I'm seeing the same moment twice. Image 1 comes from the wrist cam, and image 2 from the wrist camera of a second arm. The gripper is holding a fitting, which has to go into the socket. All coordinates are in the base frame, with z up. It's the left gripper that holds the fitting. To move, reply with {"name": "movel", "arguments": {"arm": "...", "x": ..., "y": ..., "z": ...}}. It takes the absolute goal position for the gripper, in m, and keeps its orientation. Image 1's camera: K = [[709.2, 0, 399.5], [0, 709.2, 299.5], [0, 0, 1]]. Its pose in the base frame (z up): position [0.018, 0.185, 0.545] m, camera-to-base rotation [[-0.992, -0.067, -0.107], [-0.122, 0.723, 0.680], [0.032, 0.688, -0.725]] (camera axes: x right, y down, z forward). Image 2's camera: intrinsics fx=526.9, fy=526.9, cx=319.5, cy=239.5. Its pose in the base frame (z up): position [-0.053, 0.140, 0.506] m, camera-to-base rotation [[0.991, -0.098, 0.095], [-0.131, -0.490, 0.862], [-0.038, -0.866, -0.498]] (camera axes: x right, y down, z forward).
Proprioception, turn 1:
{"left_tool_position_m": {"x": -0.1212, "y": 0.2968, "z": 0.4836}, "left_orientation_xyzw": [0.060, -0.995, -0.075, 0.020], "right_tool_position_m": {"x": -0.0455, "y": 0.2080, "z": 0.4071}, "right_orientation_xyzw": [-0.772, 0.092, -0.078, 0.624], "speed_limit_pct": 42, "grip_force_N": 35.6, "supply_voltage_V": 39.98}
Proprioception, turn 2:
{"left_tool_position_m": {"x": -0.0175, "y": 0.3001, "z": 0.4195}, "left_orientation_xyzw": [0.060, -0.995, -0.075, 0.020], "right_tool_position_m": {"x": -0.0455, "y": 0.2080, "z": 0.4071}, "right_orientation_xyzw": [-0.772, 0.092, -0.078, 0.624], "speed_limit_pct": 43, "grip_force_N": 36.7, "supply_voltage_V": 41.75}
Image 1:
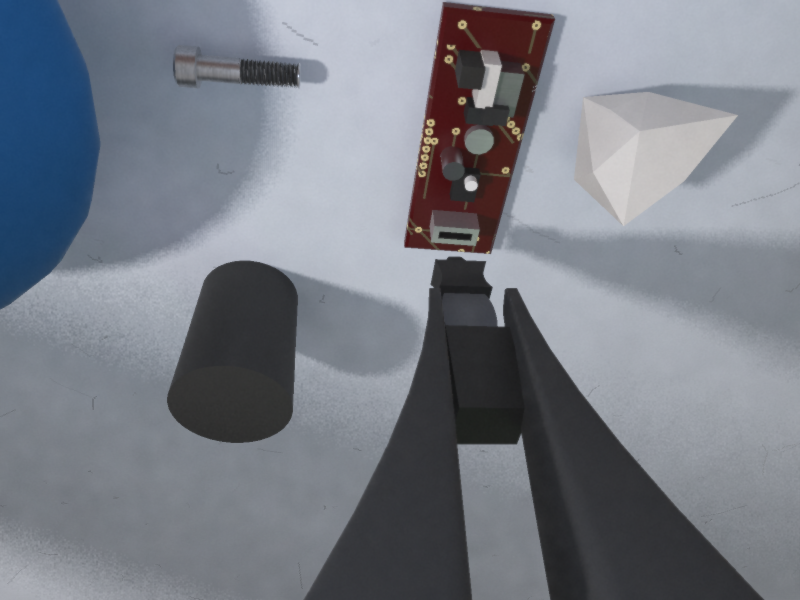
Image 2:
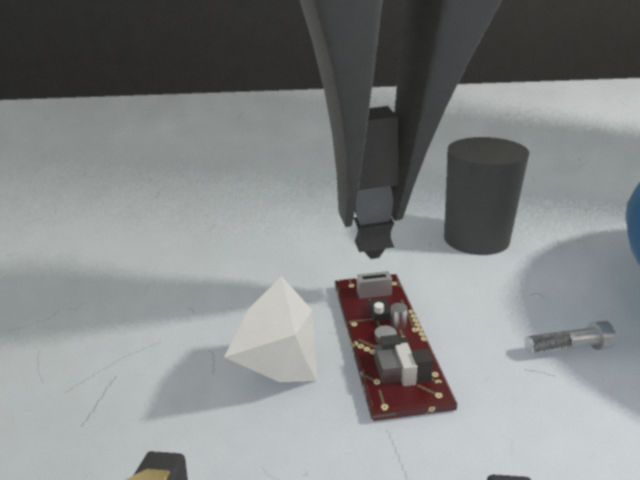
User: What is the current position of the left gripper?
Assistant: {"x": -0.0175, "y": 0.3001, "z": 0.4195}
